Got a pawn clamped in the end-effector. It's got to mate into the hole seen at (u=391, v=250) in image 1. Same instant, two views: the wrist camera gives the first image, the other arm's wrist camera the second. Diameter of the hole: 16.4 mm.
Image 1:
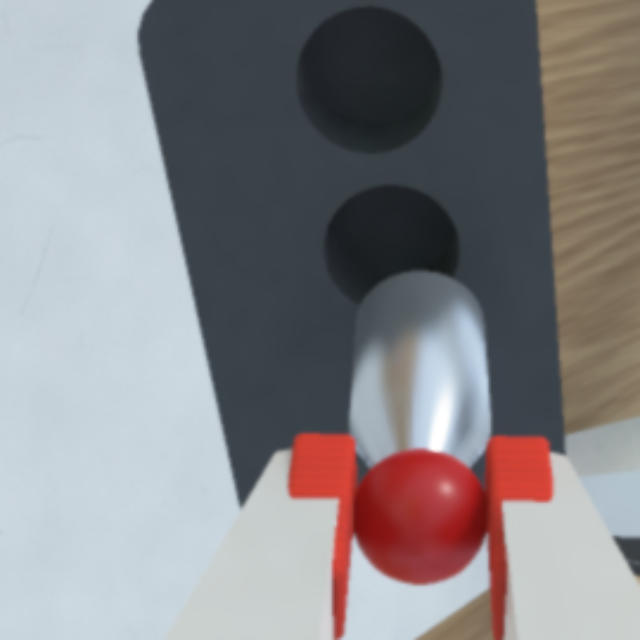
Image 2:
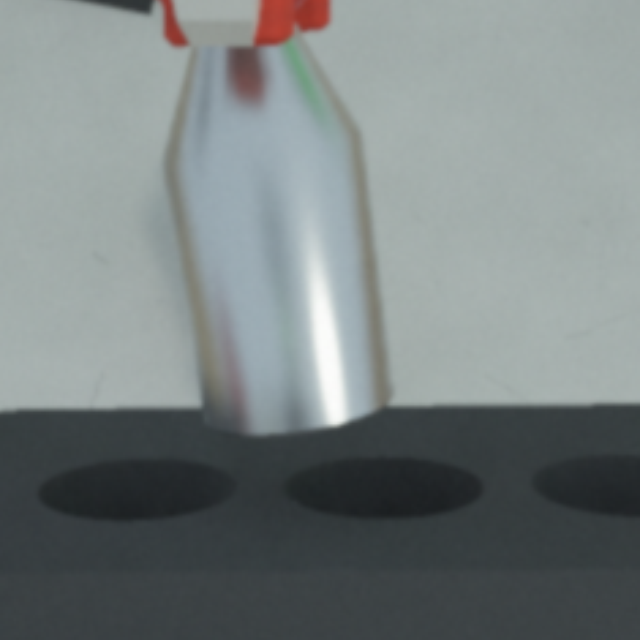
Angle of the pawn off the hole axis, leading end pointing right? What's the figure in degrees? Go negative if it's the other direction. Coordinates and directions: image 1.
-1
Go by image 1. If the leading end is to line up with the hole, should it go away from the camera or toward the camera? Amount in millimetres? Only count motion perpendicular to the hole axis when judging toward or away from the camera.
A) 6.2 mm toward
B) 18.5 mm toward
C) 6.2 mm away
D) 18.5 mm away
A
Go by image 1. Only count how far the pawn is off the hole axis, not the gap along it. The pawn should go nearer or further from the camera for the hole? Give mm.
Nearer, 6.2 mm.
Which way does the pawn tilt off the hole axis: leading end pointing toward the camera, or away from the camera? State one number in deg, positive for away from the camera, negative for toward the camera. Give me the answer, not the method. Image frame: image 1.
-7
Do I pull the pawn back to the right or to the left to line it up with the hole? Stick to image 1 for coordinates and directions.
left
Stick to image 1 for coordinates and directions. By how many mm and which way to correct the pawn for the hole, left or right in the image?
3.7 mm left
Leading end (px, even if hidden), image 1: (419,324)
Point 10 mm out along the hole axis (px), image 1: (389,285)
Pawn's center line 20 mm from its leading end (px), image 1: (420,427)
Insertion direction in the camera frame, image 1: [0.02, -0.54, 0.84]
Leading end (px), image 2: (300,410)
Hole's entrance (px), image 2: (383,486)
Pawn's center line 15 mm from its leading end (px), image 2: (271,217)
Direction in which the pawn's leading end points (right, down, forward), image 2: [0.14, 0.91, 0.39]
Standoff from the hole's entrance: 7.1 mm
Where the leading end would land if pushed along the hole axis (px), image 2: (301,497)
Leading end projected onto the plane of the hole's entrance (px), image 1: (420,299)
